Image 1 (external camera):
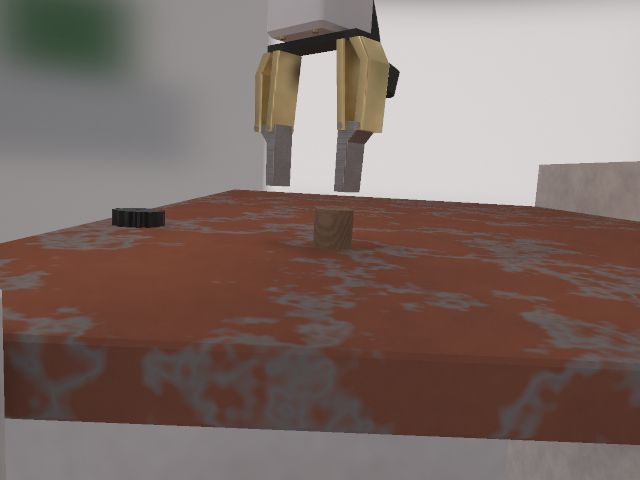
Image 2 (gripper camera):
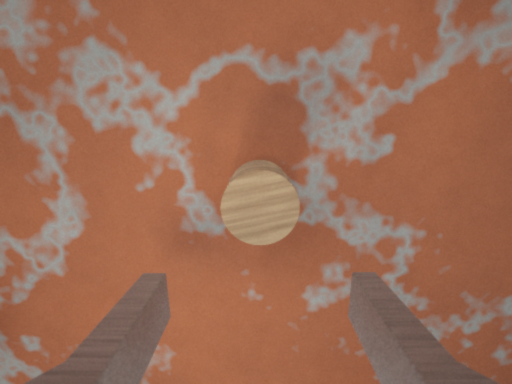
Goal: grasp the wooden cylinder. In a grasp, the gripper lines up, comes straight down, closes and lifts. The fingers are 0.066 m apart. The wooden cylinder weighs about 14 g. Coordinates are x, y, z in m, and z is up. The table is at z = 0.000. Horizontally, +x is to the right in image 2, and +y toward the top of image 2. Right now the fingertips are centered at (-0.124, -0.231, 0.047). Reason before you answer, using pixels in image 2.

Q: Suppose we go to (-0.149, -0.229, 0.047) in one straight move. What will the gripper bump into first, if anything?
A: Path of the gripper's tip: (258, 295) to (189, 289)
Height above the table: 0.047 m to 0.047 m
Nothing is in the way.
Answer: Nothing
